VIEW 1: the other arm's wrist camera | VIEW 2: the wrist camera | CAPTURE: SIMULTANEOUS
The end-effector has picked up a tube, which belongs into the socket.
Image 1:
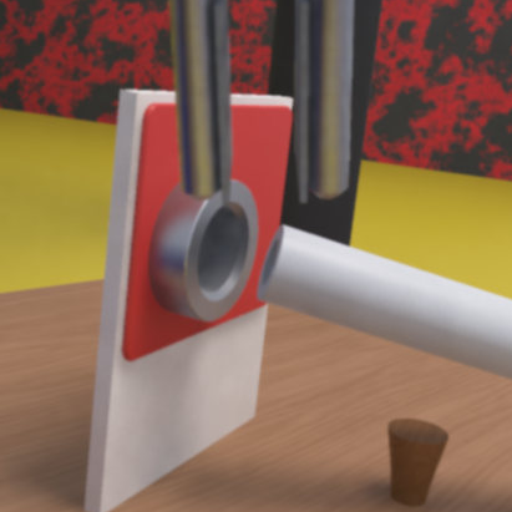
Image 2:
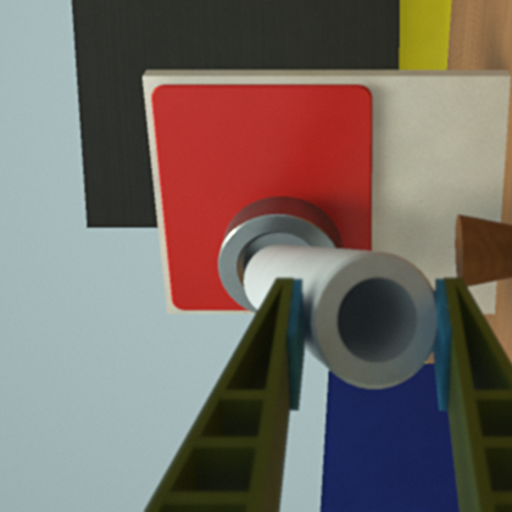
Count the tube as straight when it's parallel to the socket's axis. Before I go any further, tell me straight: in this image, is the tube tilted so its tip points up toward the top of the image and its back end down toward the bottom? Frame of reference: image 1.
Yes
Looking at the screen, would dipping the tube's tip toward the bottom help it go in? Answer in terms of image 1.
Yes
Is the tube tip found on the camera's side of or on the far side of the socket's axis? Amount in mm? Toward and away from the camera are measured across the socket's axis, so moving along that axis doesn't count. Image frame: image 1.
5 mm to the far side
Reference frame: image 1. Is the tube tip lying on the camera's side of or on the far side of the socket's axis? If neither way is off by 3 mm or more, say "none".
far side
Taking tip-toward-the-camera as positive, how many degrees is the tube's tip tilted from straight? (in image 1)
34 degrees
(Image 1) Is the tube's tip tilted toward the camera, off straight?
Yes.
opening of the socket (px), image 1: [224, 251]
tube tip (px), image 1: [270, 262]
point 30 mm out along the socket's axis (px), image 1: [319, 273]
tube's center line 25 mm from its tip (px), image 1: [351, 288]
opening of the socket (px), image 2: [279, 268]
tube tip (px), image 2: [279, 280]
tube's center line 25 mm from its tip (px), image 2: [289, 284]
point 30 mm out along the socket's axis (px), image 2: [270, 325]
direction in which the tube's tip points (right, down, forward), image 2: [-0.22, 0.18, 0.96]
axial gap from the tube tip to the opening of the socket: 13 mm
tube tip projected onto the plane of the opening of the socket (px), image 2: [282, 257]
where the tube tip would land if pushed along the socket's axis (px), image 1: [231, 253]
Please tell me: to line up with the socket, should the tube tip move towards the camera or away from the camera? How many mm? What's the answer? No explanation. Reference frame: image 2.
5 mm away
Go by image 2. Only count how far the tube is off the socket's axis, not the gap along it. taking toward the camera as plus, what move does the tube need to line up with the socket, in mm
-5 mm
